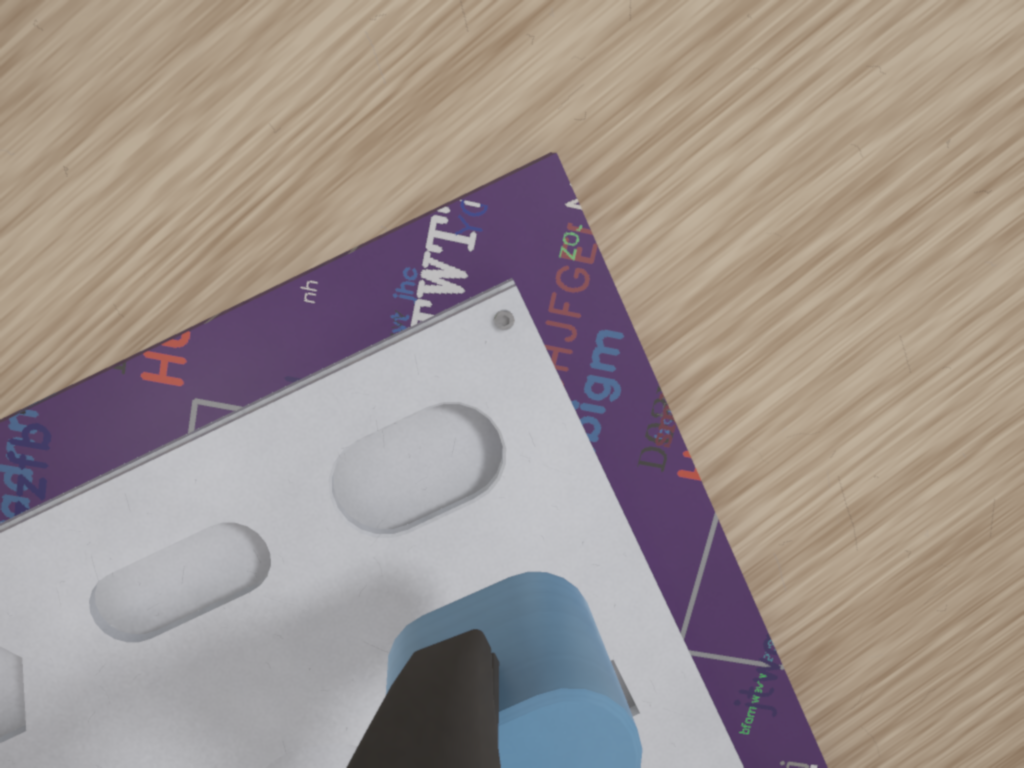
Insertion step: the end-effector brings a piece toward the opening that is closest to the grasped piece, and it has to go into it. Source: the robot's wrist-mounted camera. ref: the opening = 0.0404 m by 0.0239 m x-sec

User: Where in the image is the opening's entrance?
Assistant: x=417, y=471
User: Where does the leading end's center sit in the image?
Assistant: x=490, y=643
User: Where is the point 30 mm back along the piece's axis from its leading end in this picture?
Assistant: x=504, y=741
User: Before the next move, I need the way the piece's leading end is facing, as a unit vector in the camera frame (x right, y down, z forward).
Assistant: [-0.10, -0.21, 0.97]
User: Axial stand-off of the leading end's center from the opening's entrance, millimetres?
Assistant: 48.7 mm
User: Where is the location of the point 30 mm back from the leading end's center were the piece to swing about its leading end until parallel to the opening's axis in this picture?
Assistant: x=500, y=748
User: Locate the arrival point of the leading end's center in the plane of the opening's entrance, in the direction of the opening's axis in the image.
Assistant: x=479, y=532
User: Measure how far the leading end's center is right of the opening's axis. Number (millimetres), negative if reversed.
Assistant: 13.7
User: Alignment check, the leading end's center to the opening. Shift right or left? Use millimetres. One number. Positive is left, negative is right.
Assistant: 13.7
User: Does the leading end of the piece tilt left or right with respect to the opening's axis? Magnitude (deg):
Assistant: Left, 1°
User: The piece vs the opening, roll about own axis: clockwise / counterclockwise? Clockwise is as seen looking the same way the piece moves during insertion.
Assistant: Clockwise
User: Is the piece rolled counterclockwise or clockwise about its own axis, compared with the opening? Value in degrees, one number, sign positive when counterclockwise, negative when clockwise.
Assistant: -2
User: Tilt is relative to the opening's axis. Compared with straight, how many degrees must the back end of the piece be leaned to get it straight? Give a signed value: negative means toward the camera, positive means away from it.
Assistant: +2°
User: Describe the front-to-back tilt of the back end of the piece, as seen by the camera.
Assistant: Leaning toward the camera
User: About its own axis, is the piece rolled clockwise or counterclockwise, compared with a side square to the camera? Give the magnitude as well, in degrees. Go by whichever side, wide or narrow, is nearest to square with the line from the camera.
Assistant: Counterclockwise, 16°
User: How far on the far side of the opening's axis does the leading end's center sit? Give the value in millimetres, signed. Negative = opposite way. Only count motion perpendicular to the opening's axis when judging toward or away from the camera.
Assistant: 15.4
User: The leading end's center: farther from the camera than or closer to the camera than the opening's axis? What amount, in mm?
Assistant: Farther, 15.4 mm
